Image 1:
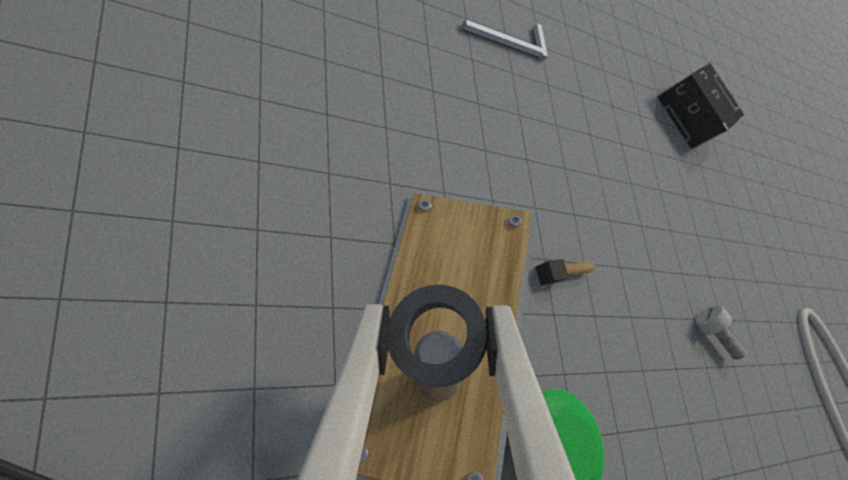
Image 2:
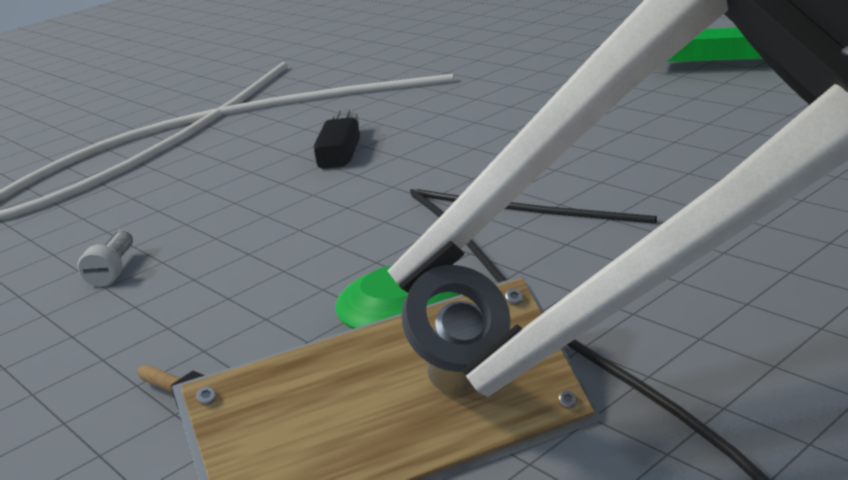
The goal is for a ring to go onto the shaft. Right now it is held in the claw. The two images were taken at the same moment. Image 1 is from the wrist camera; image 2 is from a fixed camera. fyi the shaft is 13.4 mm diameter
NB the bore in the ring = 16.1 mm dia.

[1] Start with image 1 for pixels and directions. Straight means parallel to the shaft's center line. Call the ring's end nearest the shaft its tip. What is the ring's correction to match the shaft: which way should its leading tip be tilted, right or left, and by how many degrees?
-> Left, 10 degrees

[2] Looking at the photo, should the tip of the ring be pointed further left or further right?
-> It should be pointed further left.

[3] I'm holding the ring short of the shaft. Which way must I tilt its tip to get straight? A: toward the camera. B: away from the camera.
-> A

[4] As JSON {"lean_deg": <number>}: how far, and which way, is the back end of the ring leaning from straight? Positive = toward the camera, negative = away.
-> {"lean_deg": 5}

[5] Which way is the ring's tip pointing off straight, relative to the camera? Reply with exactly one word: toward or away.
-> away

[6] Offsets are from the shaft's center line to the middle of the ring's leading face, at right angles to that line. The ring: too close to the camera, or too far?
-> Too far

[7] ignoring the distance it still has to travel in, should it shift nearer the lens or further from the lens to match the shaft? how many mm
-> nearer the lens, 3.3 mm

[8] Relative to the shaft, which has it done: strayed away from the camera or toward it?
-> away
